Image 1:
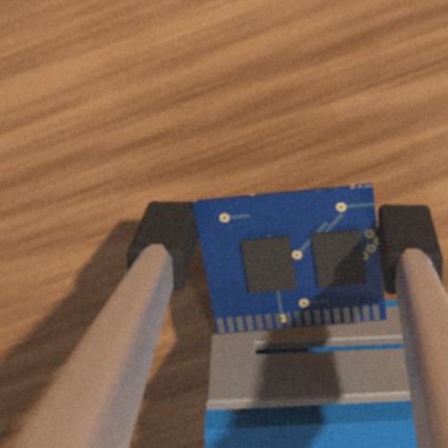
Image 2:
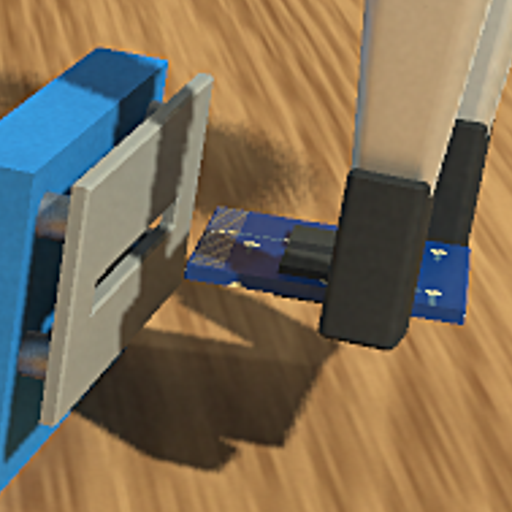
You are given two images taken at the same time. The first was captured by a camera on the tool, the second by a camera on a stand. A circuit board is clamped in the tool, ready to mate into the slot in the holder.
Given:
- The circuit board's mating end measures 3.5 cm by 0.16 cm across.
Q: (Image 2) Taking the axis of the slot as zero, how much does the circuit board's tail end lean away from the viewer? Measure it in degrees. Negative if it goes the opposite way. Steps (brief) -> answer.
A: If it were straight, the circuit board would be seen about 79° from end-on
It's seen about 86° from end-on
Its tail end leans 86 - 79 = 7° away from the viewer, so its leading end points toward the viewer
Answer: 7
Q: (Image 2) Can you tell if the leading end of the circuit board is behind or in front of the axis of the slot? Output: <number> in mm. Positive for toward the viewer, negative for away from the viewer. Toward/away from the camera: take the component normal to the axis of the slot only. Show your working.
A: Image 2: leading end at (200, 240), slot at (138, 252)
Image 1: leading end at (301, 325), slot at (343, 344)
Let g be the gap along the axis, d the offset away from image 2's camera, and s the offset downward in image 2
s ≈ -2.8 mm
In image 2 it looks 6.8 mm out along the axis: 0.98 g + 0.2 d = 6.8
In image 1 it looks -8.7 mm across the axis (right is positive): -0.98 d + 0.18 s = -8.7
Solving: g = 5.2 mm, d = 8.4 mm
Answer: -8.4
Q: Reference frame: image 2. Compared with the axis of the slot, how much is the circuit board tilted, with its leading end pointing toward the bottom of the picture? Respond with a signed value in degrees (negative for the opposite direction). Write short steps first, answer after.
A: Leading end at (200, 240)
30 mm back along its center line: (459, 283)
If it were straight, that would be at (456, 294)
The difference has a component of 11.8 px toward the top of the picture
At about 8.85 px/mm, that's 11.8 / 8.85 = 1.3 mm
Its tail end leans asin(1.3 / 30) = 2° that way, so its leading end points toward the bottom of the picture
Answer: 2
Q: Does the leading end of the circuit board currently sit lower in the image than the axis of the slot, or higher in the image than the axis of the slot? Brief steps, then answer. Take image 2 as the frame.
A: Leading end at (200, 240), slot at (138, 252)
Gap along the axis ≈ 5.2 mm
Pushed straight in, it lands at (157, 231)
Its miss has a component of 24.5 px toward the top of the picture
Scale that way ≈ 8.75 px/mm
Offset = 24.5 / 8.75 = 2.8 mm
Answer: Higher
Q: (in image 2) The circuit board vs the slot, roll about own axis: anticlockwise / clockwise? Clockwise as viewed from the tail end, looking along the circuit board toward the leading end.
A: Clockwise
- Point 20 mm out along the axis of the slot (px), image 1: (345, 260)
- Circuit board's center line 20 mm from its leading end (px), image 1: (289, 241)
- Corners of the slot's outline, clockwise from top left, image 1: (255, 342), (428, 335), (432, 345), (255, 353)
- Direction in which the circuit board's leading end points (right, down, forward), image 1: [0.13, 0.94, 0.32]
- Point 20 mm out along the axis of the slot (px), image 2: (309, 288)
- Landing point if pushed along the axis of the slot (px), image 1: (301, 346)
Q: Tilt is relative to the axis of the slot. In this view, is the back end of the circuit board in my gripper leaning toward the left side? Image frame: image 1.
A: Yes
